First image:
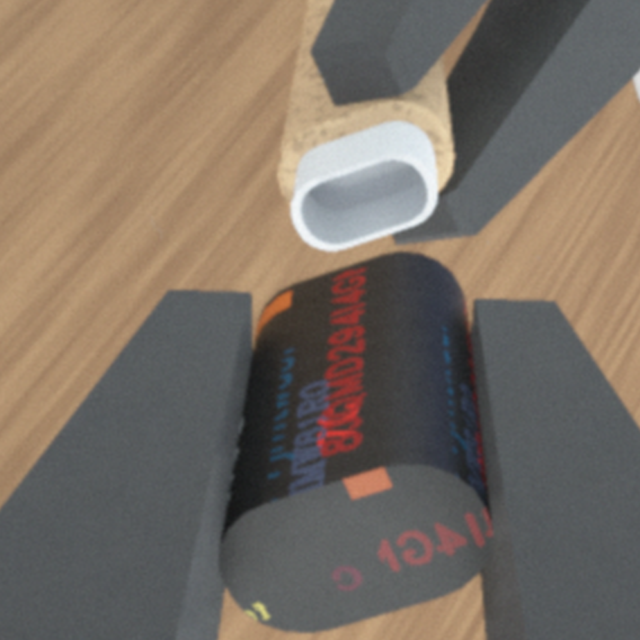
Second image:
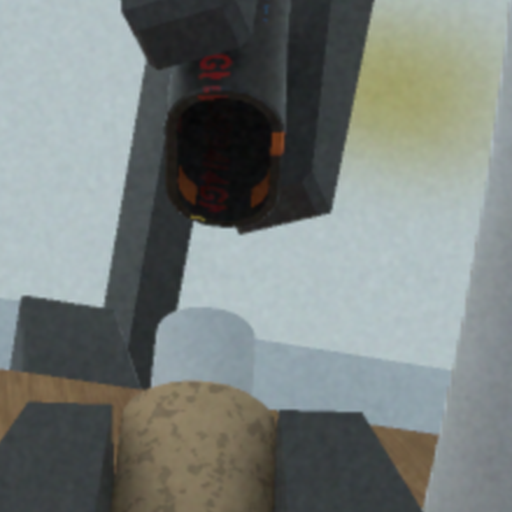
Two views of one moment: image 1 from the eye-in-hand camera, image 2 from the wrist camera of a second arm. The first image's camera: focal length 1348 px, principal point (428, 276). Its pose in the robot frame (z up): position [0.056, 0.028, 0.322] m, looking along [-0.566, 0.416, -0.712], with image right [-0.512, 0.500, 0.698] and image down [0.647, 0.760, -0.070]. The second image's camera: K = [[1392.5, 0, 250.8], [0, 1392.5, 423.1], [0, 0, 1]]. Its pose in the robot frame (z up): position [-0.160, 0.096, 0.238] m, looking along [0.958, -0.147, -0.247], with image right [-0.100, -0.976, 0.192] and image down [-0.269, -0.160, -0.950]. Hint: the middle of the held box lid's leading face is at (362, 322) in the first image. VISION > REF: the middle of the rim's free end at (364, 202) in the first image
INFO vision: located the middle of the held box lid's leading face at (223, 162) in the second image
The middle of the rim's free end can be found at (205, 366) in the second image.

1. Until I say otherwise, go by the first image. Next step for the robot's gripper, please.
It's lined up and straight, so slide it straight on.

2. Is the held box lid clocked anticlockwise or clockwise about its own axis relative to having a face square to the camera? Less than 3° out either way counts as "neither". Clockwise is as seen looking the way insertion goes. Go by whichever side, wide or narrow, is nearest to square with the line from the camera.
anticlockwise

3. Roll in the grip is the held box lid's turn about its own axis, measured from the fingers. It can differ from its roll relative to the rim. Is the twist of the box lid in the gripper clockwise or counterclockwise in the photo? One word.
counterclockwise
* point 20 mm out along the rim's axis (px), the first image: (361, 287)
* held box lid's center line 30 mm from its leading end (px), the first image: (356, 522)
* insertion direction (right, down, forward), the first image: [-0.03, -0.47, 0.88]
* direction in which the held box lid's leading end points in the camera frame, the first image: [-0.03, -0.47, 0.88]
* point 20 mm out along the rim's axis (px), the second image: (217, 216)
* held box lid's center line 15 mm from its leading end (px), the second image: (230, 71)
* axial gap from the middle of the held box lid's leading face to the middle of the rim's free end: 27.8 mm
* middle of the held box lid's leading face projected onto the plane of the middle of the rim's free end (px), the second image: (208, 363)
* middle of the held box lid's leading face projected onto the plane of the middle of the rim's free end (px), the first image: (366, 199)

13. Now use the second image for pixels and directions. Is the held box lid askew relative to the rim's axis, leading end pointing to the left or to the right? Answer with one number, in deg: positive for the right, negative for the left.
0
